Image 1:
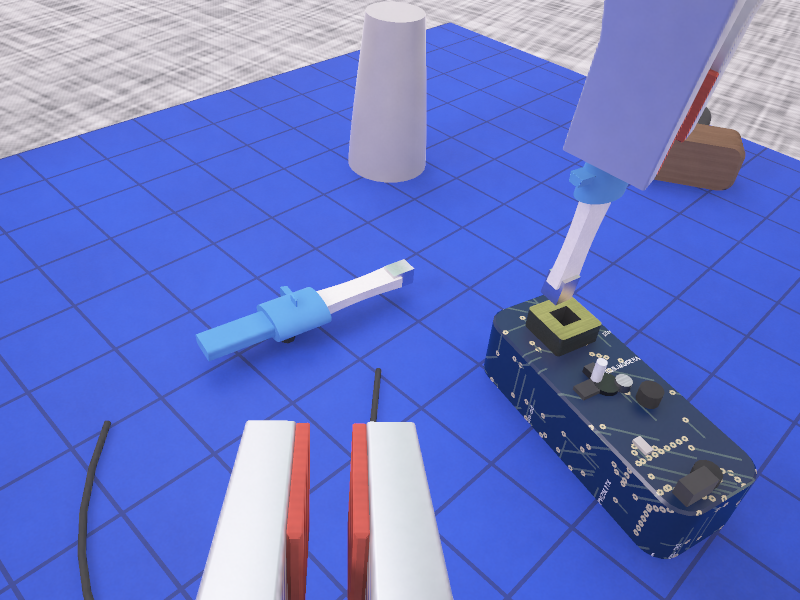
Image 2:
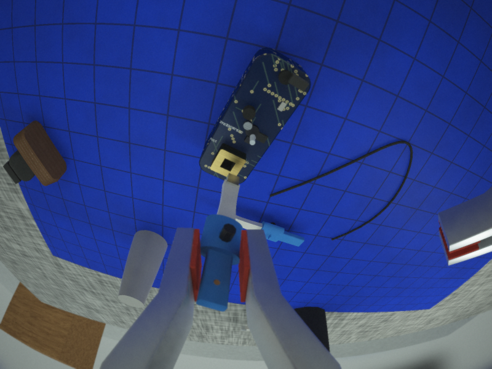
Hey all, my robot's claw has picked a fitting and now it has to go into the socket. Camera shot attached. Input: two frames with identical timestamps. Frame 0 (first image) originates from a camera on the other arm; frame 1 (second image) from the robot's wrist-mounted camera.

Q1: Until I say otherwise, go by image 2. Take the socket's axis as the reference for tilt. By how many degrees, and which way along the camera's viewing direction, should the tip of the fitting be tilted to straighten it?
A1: 6° toward the camera

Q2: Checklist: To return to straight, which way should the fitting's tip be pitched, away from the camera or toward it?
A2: The tip should be pitched 6° toward the camera.

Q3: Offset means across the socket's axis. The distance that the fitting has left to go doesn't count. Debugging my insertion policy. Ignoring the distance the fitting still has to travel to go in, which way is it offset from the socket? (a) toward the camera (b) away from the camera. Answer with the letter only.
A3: b

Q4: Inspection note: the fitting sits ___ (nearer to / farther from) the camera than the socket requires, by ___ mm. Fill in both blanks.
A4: Farther from, 3.2 mm

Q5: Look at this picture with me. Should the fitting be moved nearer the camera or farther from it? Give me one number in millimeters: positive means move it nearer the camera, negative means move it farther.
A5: +3.2 mm

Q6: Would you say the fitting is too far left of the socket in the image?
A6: No

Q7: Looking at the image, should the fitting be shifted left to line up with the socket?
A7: Yes

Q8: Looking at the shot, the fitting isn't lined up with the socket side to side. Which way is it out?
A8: Right

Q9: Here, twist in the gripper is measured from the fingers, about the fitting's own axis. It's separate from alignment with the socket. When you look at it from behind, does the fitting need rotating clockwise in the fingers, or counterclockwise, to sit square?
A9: counterclockwise
